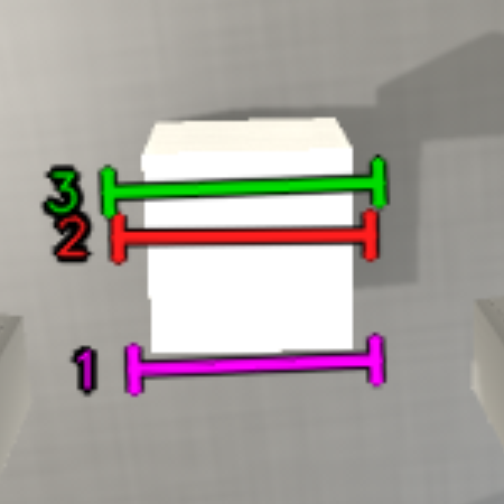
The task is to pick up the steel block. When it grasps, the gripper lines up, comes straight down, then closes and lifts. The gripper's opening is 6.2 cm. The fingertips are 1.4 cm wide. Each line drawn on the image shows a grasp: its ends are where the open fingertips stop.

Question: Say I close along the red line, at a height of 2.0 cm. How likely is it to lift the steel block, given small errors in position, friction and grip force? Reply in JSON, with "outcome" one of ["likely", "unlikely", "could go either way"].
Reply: {"outcome": "likely"}
